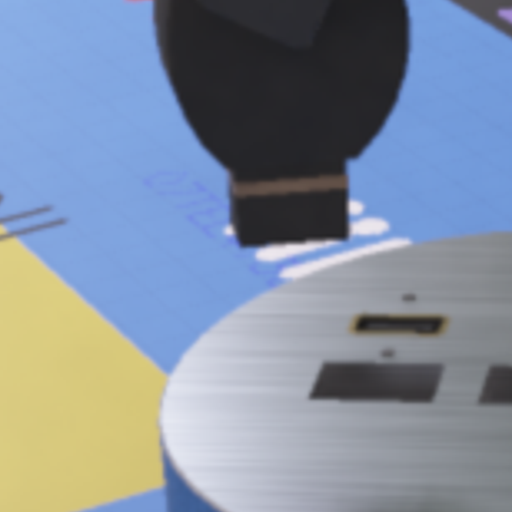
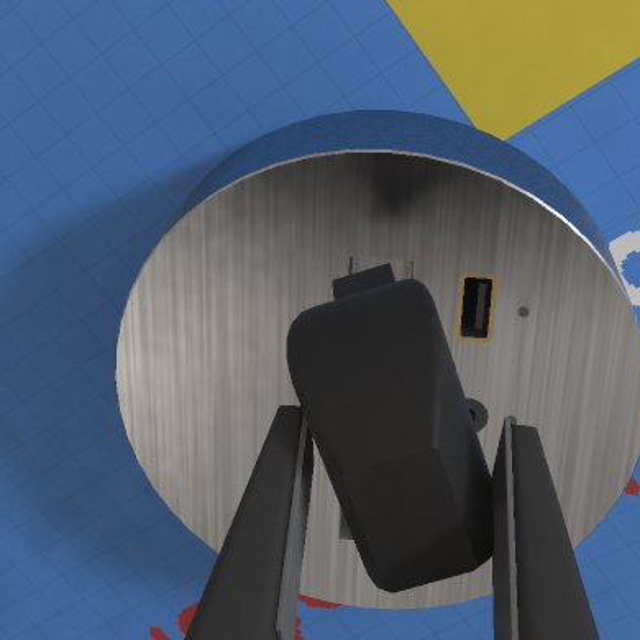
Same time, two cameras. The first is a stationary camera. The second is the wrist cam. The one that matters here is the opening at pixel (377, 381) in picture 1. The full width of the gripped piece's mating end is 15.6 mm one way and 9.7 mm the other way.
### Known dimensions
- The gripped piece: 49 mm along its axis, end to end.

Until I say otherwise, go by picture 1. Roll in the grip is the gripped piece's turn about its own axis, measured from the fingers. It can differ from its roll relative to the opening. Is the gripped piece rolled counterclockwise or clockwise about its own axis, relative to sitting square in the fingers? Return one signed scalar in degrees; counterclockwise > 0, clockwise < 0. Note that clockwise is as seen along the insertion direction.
19

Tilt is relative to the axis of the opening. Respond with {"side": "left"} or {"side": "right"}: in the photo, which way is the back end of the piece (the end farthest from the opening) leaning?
{"side": "right"}

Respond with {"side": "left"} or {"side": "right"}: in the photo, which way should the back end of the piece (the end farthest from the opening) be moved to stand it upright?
{"side": "left"}

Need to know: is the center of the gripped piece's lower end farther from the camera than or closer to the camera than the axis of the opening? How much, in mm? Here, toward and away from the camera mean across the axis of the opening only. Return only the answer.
farther, 2 mm

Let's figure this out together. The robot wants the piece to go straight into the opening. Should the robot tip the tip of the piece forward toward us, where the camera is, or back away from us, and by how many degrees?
Back away from us, 8 degrees.

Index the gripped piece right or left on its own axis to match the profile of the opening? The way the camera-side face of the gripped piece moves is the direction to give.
left
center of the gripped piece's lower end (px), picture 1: (289, 235)
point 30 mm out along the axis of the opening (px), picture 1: (363, 189)
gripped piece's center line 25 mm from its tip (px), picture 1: (282, 61)
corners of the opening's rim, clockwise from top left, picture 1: (323, 361), (446, 364), (432, 403), (307, 399)
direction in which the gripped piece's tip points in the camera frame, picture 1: [0.04, 0.96, 0.27]
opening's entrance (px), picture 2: (379, 300)
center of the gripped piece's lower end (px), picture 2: (374, 309)
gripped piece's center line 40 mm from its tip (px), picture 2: (402, 471)
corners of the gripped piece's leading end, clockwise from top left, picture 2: (333, 279), (388, 262), (414, 338), (361, 354)
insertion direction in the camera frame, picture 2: [0.11, -0.34, 0.93]
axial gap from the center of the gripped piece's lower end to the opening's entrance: 23 mm
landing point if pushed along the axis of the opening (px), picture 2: (381, 248)
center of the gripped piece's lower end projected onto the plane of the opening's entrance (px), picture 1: (301, 380)

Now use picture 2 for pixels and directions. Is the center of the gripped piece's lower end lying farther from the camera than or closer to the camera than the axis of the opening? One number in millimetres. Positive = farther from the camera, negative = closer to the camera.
-11

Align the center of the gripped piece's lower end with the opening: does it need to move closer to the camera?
no
